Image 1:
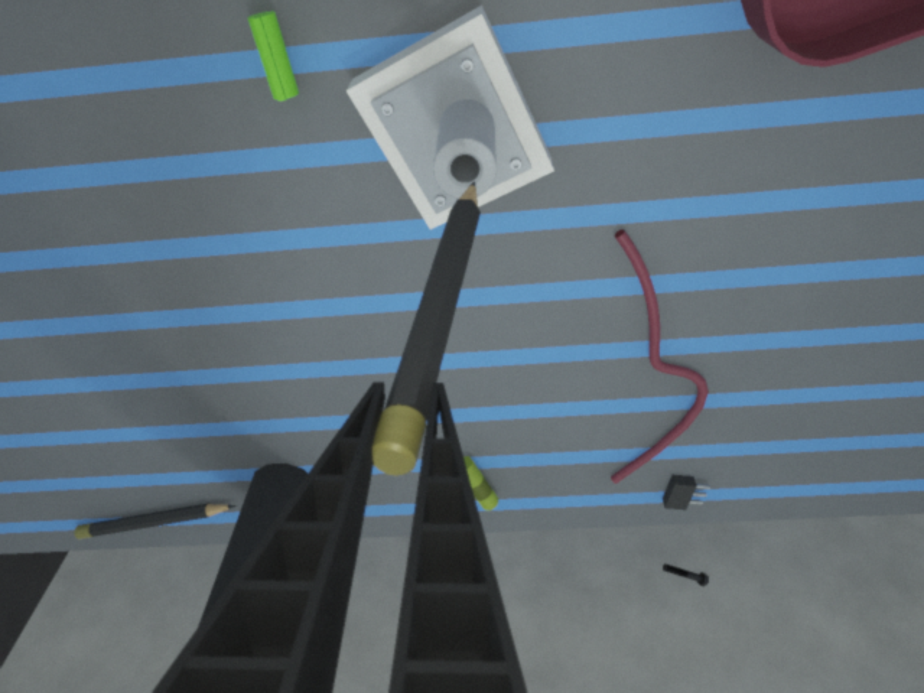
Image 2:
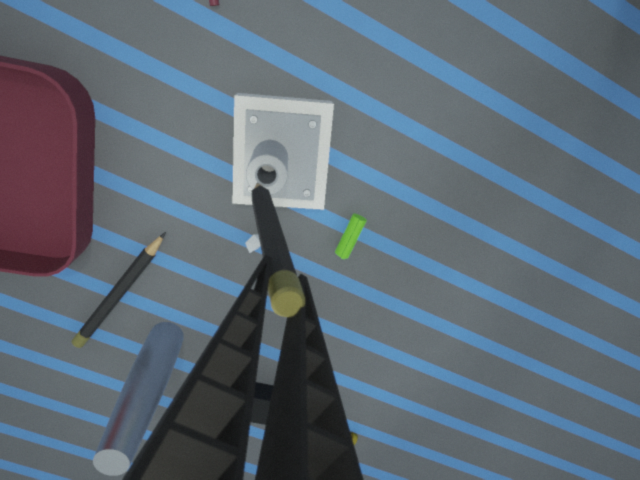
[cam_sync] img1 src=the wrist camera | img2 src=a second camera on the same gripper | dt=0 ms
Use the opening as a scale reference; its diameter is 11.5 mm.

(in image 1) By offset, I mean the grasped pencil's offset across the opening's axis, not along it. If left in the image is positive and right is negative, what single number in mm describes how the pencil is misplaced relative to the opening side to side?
-3.5 mm
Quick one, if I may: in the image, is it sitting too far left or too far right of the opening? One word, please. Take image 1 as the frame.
right
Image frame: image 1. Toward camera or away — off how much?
2.4 mm toward the camera.
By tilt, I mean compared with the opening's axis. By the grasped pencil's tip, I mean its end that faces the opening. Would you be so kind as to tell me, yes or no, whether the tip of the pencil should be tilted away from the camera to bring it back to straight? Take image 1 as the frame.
Yes
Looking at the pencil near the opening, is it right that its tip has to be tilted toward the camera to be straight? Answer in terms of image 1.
No
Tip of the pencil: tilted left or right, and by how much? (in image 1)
Right by 7°
